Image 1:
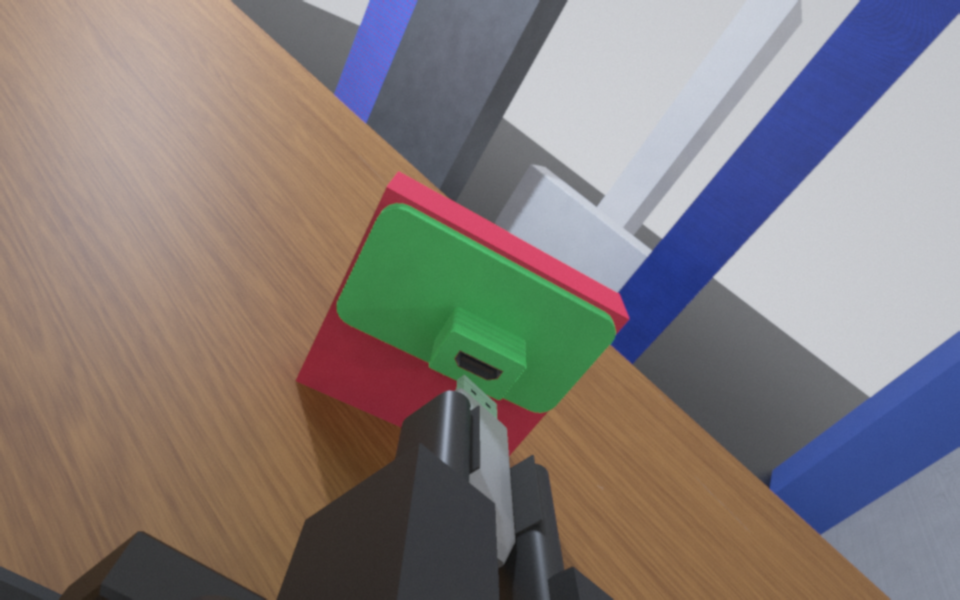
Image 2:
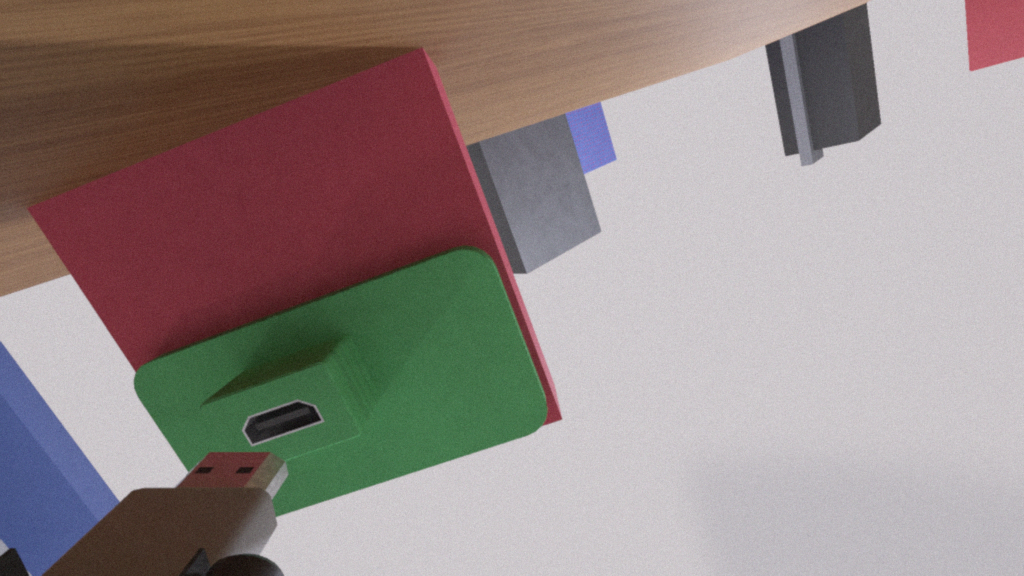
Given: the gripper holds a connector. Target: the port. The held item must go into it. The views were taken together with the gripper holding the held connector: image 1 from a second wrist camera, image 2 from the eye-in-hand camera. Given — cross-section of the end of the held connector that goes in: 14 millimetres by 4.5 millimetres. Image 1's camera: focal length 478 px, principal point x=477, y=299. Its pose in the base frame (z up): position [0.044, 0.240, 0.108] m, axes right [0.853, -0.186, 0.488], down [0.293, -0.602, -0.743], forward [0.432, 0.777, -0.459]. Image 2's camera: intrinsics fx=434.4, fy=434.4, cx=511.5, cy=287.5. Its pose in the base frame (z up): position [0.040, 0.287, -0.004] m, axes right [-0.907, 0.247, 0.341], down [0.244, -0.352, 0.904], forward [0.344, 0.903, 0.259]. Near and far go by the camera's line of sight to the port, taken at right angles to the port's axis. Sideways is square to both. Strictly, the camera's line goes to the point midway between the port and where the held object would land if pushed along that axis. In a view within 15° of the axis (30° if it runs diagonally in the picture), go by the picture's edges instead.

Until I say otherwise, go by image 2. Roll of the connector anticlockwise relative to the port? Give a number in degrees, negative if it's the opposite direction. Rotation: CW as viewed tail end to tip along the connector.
-20
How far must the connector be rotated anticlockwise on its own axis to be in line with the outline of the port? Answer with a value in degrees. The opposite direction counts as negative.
20
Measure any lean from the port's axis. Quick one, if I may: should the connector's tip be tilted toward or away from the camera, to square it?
Away
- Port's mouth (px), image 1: x=477, y=367
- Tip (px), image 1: x=474, y=393
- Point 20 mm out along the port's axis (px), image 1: x=472, y=412
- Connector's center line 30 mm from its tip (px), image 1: x=474, y=476
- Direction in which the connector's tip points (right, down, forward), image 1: [0.00, -0.47, 0.88]
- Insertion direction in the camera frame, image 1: [0.06, -0.50, 0.87]
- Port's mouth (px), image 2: x=280, y=421
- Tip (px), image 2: x=243, y=462
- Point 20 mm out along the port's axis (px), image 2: x=211, y=498
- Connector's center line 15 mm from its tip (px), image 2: x=176, y=544
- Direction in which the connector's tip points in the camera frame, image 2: [0.00, -0.33, 0.94]
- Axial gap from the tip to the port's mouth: 12.0 mm
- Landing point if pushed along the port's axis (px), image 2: x=280, y=420
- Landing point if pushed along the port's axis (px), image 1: x=477, y=367
